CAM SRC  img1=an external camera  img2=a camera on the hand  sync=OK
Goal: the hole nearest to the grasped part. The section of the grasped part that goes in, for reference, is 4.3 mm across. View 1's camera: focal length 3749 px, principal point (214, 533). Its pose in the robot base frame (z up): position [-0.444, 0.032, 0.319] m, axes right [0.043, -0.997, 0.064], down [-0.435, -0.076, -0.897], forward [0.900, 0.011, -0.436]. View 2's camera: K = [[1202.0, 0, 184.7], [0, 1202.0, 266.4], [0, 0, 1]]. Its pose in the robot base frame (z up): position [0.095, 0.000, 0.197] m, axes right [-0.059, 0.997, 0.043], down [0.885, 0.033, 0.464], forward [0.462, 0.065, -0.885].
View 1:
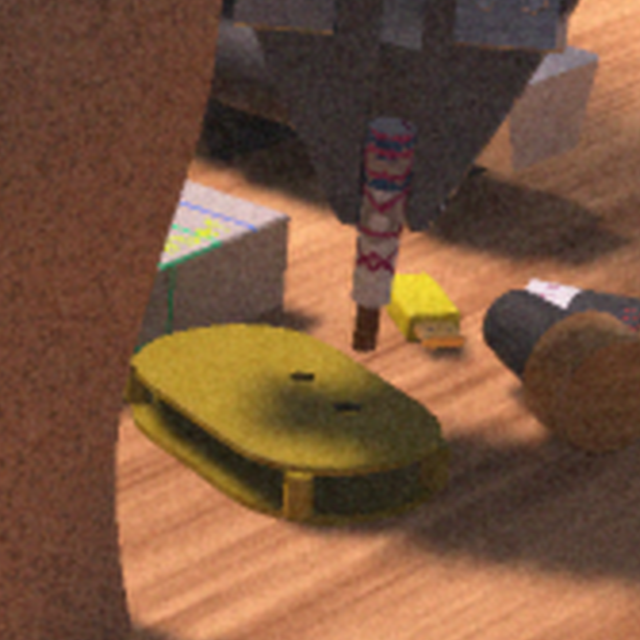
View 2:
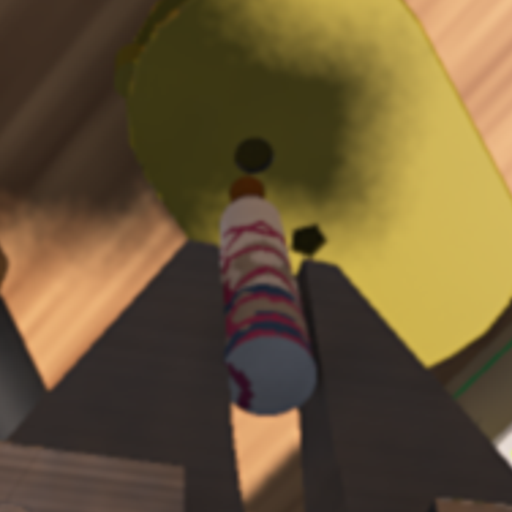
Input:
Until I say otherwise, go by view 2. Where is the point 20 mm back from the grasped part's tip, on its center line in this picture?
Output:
(255, 268)
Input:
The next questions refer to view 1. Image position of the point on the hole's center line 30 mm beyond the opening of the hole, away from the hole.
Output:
(361, 247)
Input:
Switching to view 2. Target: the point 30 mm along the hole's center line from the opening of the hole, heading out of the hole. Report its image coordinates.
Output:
(280, 265)
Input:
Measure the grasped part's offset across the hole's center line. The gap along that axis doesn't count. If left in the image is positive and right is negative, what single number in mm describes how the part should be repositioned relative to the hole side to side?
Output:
-1.8 mm
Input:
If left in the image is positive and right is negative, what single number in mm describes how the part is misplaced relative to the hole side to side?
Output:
+1.8 mm
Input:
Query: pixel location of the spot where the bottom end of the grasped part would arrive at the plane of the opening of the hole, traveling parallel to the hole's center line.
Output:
(239, 155)
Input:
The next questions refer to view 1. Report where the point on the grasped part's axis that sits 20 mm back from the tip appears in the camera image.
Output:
(378, 242)
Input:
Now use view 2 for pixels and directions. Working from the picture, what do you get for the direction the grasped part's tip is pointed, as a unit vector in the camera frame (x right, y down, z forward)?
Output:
[0.00, -0.45, 0.89]
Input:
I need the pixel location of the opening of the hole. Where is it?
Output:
(254, 155)
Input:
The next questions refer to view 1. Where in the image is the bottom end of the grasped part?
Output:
(363, 348)
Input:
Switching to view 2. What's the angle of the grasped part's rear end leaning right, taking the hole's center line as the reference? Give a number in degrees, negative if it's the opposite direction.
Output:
-2
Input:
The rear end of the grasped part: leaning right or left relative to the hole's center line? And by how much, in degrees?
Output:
2 deg left
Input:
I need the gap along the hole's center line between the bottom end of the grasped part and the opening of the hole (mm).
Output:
11.3
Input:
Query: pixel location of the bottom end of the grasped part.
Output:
(247, 191)
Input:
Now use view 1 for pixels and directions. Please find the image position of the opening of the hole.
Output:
(347, 407)
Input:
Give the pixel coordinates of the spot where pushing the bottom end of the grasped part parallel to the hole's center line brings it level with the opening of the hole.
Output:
(358, 408)
